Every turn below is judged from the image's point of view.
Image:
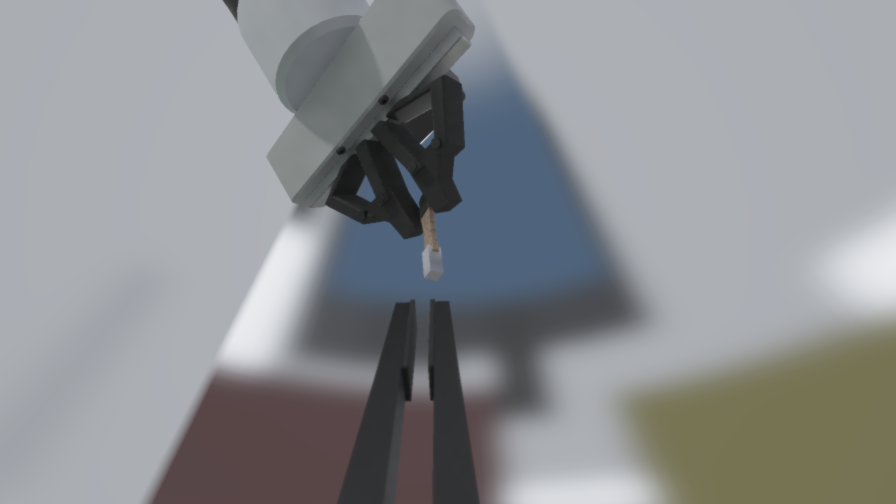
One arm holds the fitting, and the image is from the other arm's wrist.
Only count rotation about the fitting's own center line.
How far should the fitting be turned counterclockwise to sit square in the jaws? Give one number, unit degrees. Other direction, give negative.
-17
